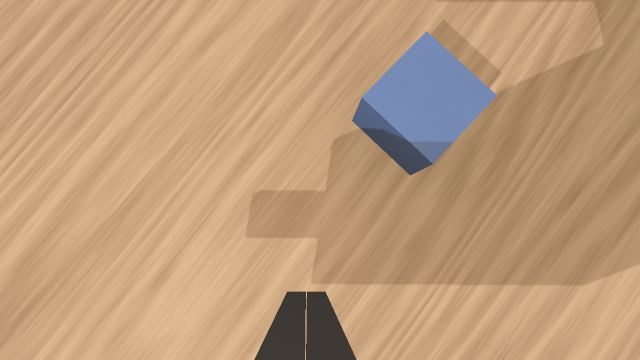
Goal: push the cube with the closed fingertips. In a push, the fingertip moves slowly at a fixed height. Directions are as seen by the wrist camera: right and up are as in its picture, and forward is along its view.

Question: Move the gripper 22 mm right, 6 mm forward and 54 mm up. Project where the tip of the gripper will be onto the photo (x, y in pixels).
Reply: (397, 79)

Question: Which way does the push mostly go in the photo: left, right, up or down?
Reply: up

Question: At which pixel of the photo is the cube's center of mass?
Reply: (417, 109)

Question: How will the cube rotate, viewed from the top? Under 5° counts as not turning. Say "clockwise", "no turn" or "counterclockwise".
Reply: clockwise

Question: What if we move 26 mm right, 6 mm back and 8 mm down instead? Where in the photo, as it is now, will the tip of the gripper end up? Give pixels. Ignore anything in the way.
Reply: (423, 350)
